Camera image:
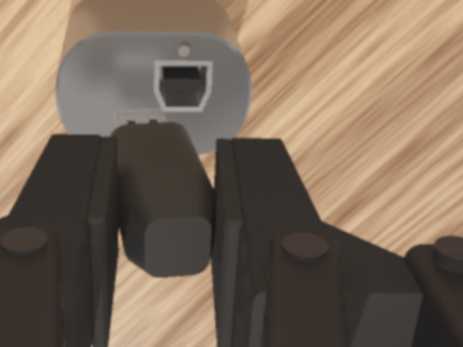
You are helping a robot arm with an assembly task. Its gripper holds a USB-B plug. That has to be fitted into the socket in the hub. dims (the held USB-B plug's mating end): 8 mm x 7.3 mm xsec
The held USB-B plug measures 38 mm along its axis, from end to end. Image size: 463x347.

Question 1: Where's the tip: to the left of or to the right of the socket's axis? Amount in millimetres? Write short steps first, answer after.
Tip at [137, 128], socket at [182, 86]
Gap along the axis ≈ 10.2 mm
Pushed straight in, it lands at [137, 105]
Its miss has a component of 47.4 px to the left
Scale that way ≈ 5.63 px/mm
Offset = 47.4 / 5.63 = 8.4 mm
=> 8.4 mm left
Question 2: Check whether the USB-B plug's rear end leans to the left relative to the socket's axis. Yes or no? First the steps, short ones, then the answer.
Tip at [137, 128]
30 mm back along its center line: [167, 218]
If it were straight, that would be at [140, 218]
The difference has a component of 27.4 px to the right
At about 7.37 px/mm, that's 27.4 / 7.37 = 3.7 mm
Its rear end leans asin(3.7 / 30) = 7° that way, so its tip points to the left
=> no
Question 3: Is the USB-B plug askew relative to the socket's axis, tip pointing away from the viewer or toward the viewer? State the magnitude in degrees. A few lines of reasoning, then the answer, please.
If it were straight, the USB-B plug would be seen about 24° from end-on
It's seen about 25° from end-on
Its rear end leans 25 - 24 = 1° away from the viewer, so its tip points toward the viewer
=> 1 degree toward
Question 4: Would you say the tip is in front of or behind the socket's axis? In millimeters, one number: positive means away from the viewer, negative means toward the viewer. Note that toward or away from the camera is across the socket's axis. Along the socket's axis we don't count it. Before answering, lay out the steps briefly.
Tip at [137, 128], socket at [182, 86]
Gap along the axis ≈ 10.2 mm
Pushed straight in, it lands at [137, 105]
Its miss has a component of 14.7 px away from the viewer
Scale that way ≈ 5.31 px/mm
Offset = 14.7 / 5.31 = 2.8 mm
=> 2.8
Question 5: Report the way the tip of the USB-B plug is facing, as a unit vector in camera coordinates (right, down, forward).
[-0.17, -0.51, 0.84]
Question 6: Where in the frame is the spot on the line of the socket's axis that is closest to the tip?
[186, 108]
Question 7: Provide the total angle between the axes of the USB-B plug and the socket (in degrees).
7
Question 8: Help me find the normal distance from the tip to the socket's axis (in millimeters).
8.9
